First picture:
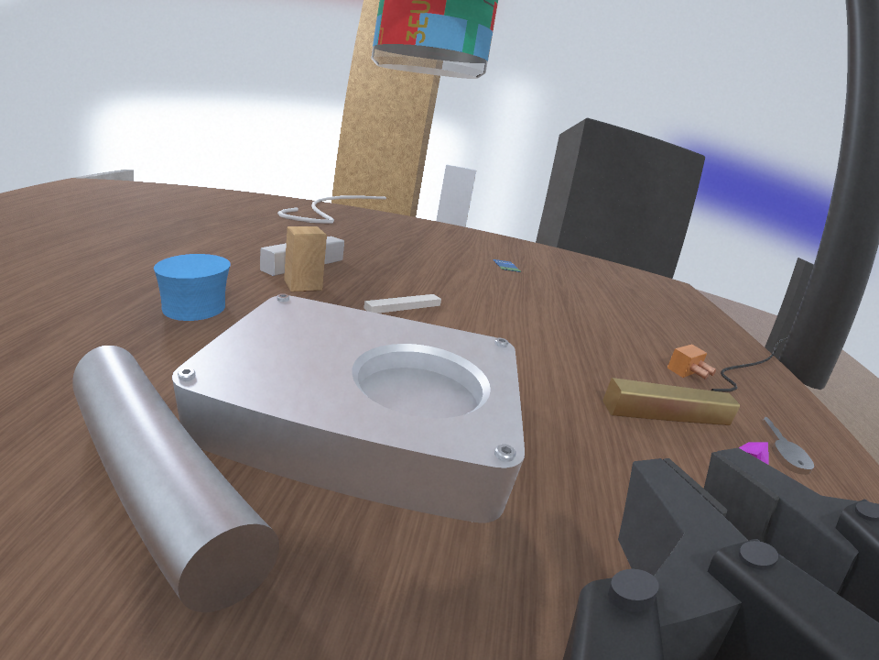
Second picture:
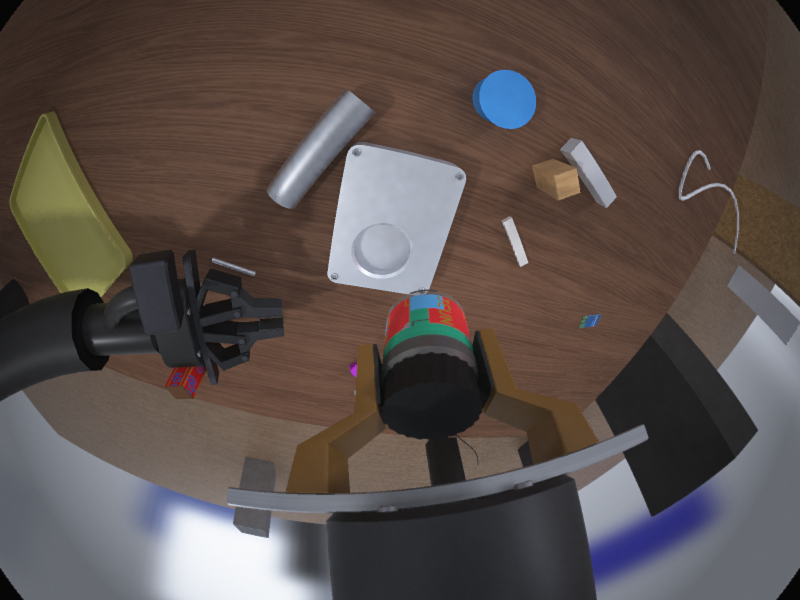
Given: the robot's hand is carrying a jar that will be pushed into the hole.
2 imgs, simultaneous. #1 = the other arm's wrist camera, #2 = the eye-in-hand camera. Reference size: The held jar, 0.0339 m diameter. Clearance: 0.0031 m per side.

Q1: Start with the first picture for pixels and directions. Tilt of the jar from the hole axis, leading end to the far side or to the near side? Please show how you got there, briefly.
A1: If it were straight, the jar would be seen about 100° from end-on
It's seen about 94° from end-on
Its tail end leans 100 - 94 = 6° to the near side, so its leading end points to the far side
Answer: far side
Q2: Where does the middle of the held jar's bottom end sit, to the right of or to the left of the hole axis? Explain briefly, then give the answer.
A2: Leading end at (427, 71), hole at (421, 376)
Gap along the axis ≈ 91.5 mm
Pushed straight in, it lands at (384, 348)
Its miss has a component of 41.1 px left
Scale that way ≈ 3.03 px/mm
Offset = 41.1 / 3.03 = 13.6 mm
Answer: left
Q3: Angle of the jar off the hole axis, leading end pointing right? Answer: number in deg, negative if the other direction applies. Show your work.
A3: Leading end at (427, 71)
20 mm back along its center line: (437, 8)
If it were straight, that would be at (439, 11)
The difference has a component of 1.7 px left
At about 3.41 px/mm, that's 1.7 / 3.41 = 0.5 mm
Its tail end leans asin(0.5 / 20) = 1° that way, so its leading end points right
Answer: 1
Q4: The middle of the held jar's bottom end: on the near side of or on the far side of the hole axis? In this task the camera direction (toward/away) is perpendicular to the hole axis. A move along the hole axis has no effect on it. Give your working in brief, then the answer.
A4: The first picture: leading end at (427, 71), hole at (421, 376)
The second picture: leading end at (425, 320), hole at (382, 252)
Let g be the gap along the axis, d the offset away from the first picture's camera, and s the offset to the right in the first picture
s ≈ -13.6 mm
In the first picture it looks 86.2 mm out along the axis: 0.86 g + 0.5 d + 0.03 s = 86.2
In the second picture it looks 16.8 mm across the axis (right is positive): 0.99 d - 0.15 s = 16.8
Solving: g = 92.0 mm, d = 14.9 mm
Answer: far side
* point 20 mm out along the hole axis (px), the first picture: (432, 318)
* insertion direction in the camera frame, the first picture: [-0.17, 0.90, 0.40]
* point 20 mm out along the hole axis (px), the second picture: (383, 265)
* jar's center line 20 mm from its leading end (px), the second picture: (428, 351)
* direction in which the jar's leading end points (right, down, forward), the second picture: [0.03, -0.55, 0.83]
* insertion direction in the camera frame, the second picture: [-0.08, -0.58, 0.81]
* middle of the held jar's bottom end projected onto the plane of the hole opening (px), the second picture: (405, 236)
